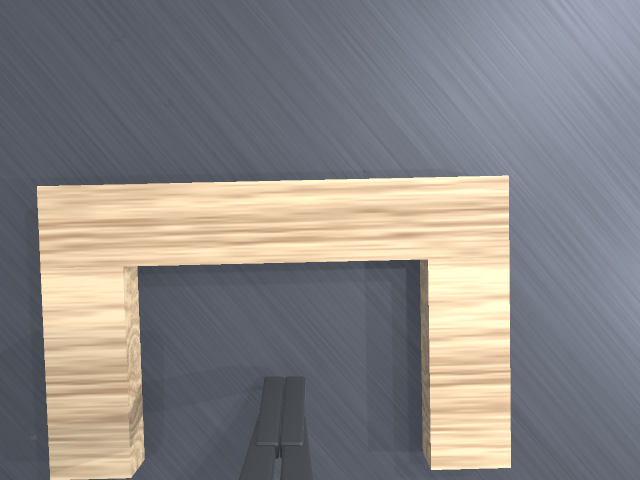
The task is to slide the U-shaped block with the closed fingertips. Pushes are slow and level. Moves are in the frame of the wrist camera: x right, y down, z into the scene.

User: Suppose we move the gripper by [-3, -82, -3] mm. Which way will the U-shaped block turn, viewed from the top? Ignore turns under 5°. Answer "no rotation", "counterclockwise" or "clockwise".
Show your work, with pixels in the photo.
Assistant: The push goes from [285, 383] to [273, 129].
In the photo, it goes mostly up.
The center of mass is at [278, 290].
The push's line passes through the center of mass.
Pushing up, through the center of mass, slides it with almost no turn.
Answer: no rotation

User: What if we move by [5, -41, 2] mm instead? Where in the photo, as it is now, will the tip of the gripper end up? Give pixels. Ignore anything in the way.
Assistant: [301, 255]

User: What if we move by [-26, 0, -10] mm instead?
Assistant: [196, 394]
